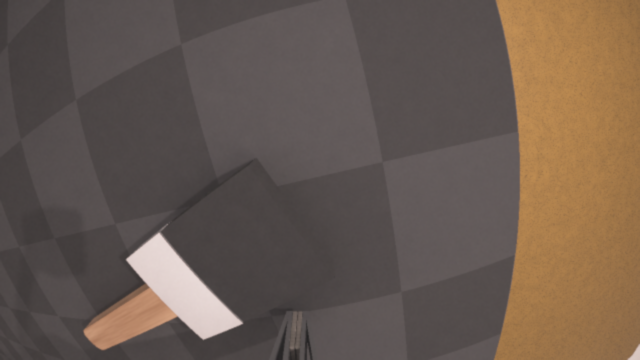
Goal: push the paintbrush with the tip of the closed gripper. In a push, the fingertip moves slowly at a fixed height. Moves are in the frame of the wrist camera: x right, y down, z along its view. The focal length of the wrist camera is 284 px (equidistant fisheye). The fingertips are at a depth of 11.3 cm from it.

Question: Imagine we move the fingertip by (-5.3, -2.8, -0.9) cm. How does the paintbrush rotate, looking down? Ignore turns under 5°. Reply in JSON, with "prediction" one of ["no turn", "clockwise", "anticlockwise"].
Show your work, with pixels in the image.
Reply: The push goes from (298, 322) to (172, 260).
In the image, it goes mostly left.
The center of mass is at (176, 290).
The push's line passes above the center of mass.
Pushing left, above the center of mass, turns it counterclockwise.
Answer: {"prediction": "anticlockwise"}
